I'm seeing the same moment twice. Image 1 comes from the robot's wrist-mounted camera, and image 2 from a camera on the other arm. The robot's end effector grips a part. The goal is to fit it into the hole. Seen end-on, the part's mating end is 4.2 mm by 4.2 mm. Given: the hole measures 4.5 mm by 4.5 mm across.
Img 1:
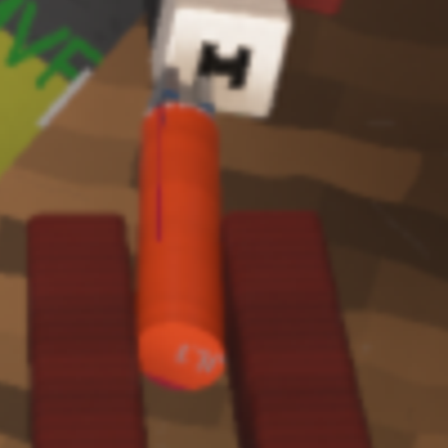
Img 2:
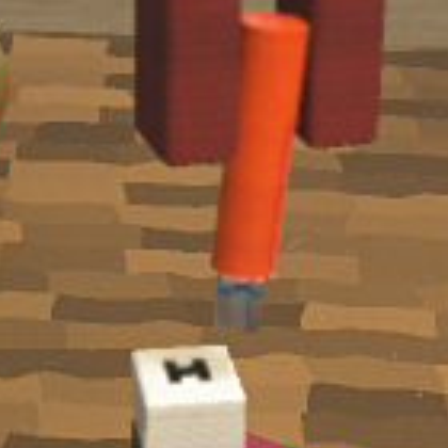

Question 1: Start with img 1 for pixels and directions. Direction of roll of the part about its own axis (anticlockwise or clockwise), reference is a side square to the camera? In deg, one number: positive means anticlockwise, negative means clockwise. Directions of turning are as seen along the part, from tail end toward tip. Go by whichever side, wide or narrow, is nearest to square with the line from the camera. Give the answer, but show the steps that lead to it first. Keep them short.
Across its tip, its midline runs from x=156, y=82 to x=204, y=98
Square to the camera, that would run from x=154, y=89 to x=205, y=91
So it's rolled about 21° clockwise
Answer: -21
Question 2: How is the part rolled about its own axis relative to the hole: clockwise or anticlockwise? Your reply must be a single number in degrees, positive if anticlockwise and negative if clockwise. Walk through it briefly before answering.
Across its tip, its midline runs from x=156, y=82 to x=204, y=98
Matched to the hole, that would run from x=155, y=86 to x=205, y=95
So it's rolled about 10° clockwise
Answer: -10
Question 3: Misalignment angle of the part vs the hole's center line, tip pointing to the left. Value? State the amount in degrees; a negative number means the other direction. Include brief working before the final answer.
Tip at x=180, y=90
30 mm back along its center line: x=179, y=343
If it were straight, that would be at x=218, y=349
The difference has a component of 37.5 px to the left
At about 14.36 px/mm, that's 37.5 / 14.36 = 2.6 mm
Its tail end leans asin(2.6 / 30) = 5° that way, so its tip points to the right
Answer: -5
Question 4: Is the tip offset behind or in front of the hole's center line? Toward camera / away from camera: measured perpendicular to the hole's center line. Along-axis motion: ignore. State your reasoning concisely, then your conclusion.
Img 1: tip at x=180, y=90, hole at x=223, y=65
Img 2: tip at x=235, y=321, hole at x=187, y=371
Let g be the gap along the axis, d the offset away from img 1's camera, and s the offset to the right in img 1
s ≈ -3.9 mm
In img 1 it looks 1.4 mm out along the axis: 0.58 g + 0.81 d + 0.01 s = 1.4
In img 2 it looks 5.0 mm out along the axis: 0.85 g + 0.46 d - 0.26 s = 5.0
Solving: g = 6.1 mm, d = -2.6 mm
Answer: in front
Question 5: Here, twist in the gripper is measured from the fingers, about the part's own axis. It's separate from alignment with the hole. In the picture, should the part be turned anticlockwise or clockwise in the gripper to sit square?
anticlockwise
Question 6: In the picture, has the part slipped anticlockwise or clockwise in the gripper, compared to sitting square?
clockwise
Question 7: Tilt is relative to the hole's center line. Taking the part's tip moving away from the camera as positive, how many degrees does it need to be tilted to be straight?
-2°
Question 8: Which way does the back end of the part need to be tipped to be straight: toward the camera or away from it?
The back end needs to be tipped away from the camera.
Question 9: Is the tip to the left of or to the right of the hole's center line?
left
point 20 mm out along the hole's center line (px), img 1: x=251, y=218
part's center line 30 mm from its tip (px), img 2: x=273, y=35
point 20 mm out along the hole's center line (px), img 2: x=190, y=190
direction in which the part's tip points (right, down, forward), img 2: [-0.09, 0.96, 0.28]
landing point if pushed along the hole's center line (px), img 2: x=233, y=374
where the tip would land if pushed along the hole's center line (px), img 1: x=174, y=47
